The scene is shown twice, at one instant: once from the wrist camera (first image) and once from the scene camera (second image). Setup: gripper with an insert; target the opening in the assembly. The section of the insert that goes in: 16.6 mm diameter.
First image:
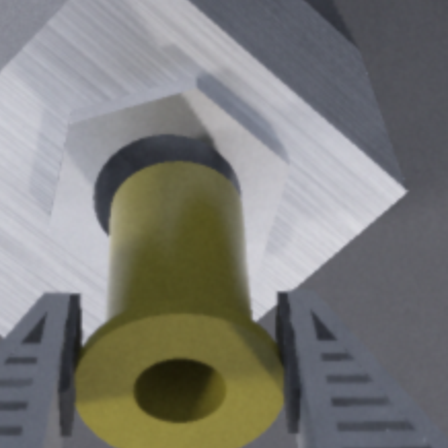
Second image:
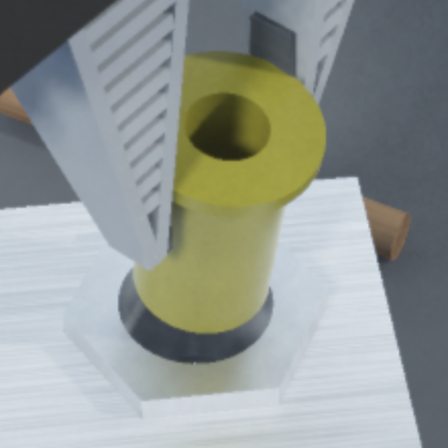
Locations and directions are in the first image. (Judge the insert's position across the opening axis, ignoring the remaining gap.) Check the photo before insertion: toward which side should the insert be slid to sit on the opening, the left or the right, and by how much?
The left, 1 mm

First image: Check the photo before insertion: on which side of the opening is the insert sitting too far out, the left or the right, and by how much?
The right, 1 mm

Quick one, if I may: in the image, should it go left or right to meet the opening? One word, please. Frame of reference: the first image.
left

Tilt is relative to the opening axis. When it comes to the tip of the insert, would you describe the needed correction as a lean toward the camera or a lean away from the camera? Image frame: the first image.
Away

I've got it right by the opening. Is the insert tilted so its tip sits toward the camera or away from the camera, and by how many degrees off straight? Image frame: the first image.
Tip toward the camera, 7°

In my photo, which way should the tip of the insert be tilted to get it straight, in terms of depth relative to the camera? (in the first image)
Away from the camera
